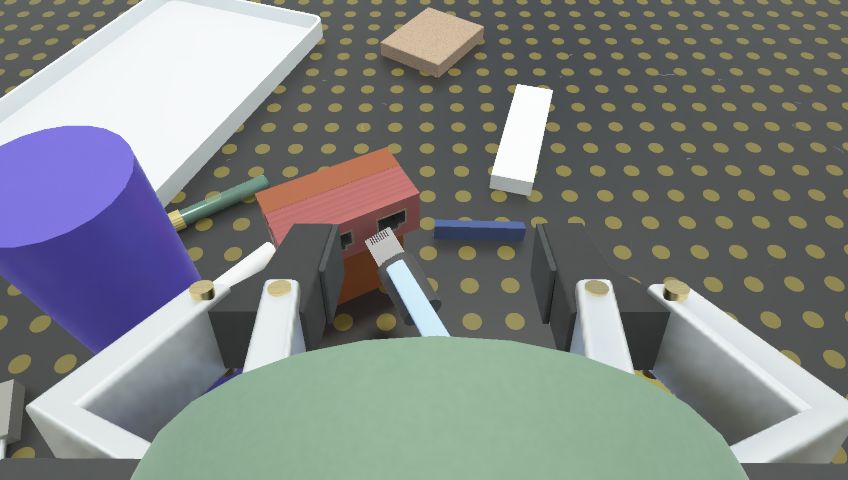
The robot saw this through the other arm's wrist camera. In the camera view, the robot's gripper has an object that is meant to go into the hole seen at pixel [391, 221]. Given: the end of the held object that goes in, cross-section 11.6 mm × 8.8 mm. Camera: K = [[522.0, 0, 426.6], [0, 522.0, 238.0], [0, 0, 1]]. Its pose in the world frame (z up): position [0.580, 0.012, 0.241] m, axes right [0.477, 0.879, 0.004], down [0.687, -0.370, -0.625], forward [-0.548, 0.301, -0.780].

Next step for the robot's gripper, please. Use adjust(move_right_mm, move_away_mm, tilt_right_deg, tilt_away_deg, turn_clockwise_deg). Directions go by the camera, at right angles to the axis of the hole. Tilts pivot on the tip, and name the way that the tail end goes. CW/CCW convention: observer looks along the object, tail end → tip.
adjust(8.0, 3.2, 1, 1, 16)
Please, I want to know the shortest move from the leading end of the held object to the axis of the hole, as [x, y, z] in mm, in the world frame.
[0.0, 8.6, -0.7]
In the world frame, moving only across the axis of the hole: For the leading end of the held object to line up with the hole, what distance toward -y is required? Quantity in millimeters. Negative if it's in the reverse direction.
-8.6
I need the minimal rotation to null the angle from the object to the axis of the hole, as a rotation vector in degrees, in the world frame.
[0, 0, 2]
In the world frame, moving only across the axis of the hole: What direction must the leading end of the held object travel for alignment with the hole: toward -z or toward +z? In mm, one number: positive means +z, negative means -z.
-0.7
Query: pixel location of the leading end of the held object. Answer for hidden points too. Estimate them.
[379, 237]
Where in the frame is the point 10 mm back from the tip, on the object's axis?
[389, 255]
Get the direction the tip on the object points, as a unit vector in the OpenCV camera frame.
[-0.45, -0.69, 0.56]
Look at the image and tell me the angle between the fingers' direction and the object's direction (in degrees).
0°
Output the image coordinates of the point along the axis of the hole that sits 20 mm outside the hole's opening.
[413, 254]
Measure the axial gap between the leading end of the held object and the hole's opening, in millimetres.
6.2 mm
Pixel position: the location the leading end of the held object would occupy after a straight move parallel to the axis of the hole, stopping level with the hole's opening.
[373, 227]
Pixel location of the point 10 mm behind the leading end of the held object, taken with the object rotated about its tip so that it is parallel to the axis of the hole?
[390, 255]
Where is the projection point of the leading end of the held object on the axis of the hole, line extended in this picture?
[398, 231]
